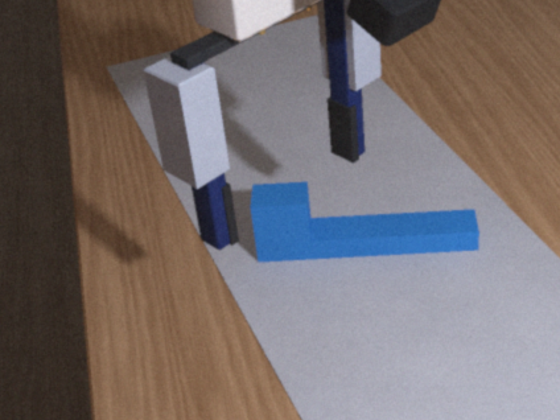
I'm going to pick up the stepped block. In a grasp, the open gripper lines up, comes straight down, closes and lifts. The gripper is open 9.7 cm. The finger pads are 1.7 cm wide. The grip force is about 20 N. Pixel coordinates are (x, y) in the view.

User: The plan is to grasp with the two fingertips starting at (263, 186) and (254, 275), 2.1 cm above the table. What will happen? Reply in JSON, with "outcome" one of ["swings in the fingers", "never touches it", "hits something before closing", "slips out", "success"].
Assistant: {"outcome": "success"}
